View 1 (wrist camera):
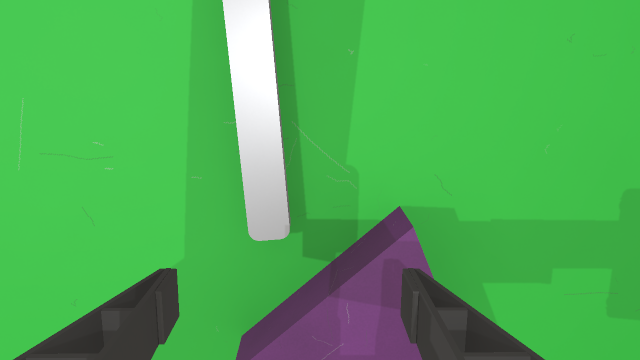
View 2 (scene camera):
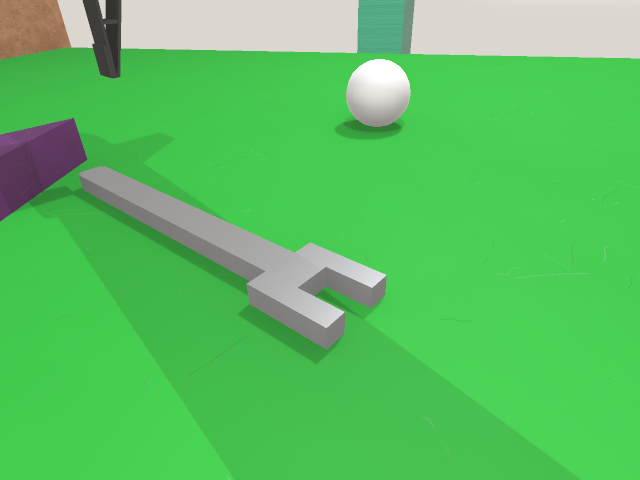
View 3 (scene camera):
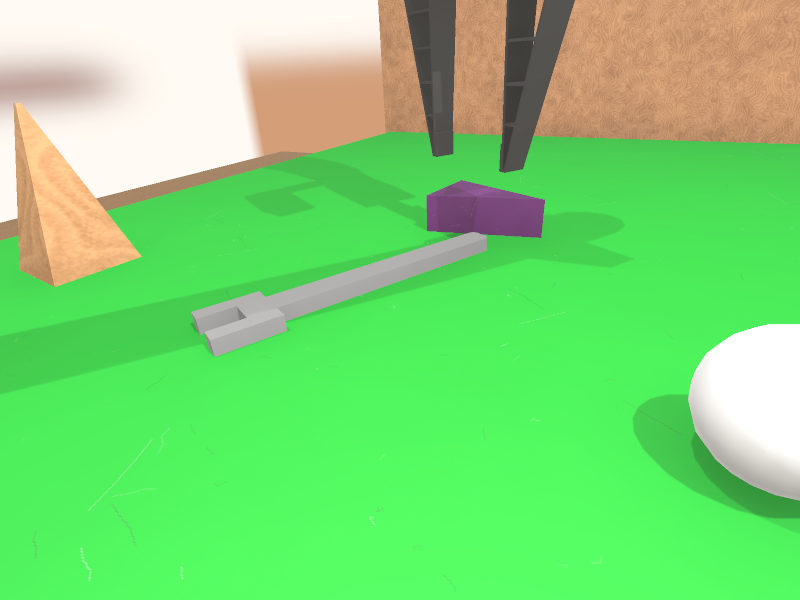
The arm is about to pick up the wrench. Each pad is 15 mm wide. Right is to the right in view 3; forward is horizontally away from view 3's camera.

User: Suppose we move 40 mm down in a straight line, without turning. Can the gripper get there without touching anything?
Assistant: No
